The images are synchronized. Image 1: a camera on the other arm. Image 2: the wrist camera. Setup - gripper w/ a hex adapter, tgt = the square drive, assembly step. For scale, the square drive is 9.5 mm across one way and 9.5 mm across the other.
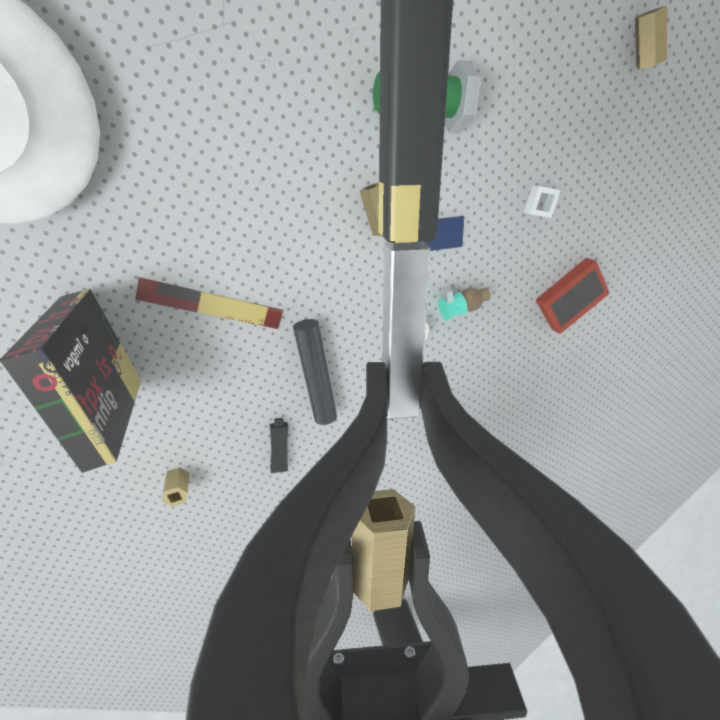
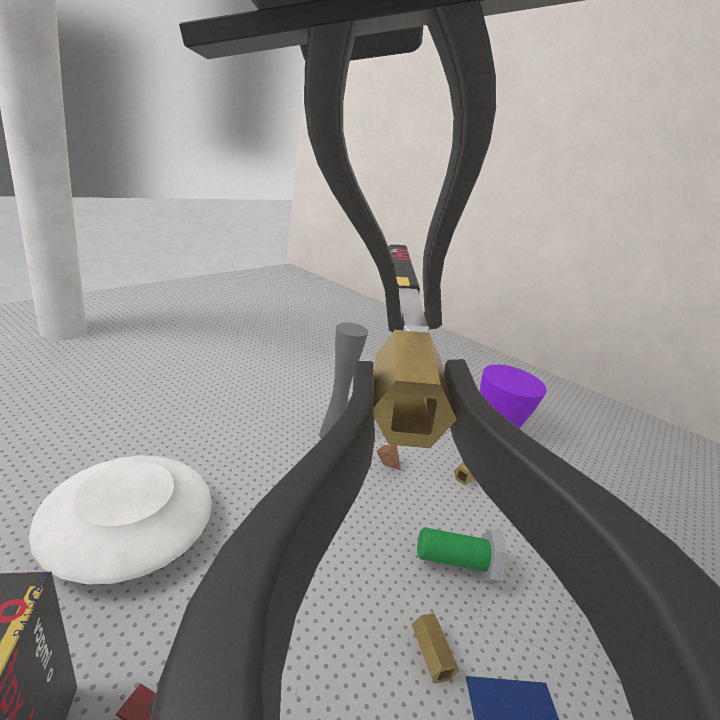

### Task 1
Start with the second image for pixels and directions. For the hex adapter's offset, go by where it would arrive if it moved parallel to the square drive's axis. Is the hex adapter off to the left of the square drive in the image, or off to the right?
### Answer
It's off to the left.

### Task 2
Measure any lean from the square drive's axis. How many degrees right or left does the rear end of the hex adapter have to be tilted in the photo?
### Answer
2° right.

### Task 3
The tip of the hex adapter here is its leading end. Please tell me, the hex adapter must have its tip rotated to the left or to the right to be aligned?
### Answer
To the left.

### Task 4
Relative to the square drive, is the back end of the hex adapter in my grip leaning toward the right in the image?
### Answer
No

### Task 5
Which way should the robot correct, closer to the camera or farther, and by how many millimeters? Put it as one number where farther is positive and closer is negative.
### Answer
+8.3 mm

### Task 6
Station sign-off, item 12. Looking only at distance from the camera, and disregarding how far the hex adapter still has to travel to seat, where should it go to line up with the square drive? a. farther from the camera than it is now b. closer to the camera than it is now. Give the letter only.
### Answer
a

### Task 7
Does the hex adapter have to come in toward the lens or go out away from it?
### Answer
out

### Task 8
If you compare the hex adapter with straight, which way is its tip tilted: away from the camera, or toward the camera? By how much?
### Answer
Away from the camera, 3 degrees

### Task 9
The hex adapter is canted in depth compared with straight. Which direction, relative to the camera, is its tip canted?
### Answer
Away from the camera
